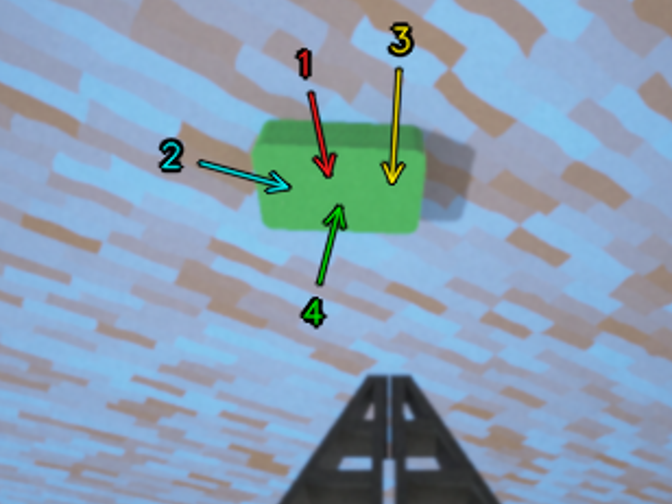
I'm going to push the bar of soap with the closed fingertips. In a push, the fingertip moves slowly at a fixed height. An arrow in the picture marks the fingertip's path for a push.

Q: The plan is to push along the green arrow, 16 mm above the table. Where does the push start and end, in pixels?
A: From [319, 283] to [339, 207]

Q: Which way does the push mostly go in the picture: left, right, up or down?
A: up

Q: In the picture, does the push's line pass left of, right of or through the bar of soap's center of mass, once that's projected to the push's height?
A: Through it

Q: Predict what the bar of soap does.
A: It slides along with almost no turn.
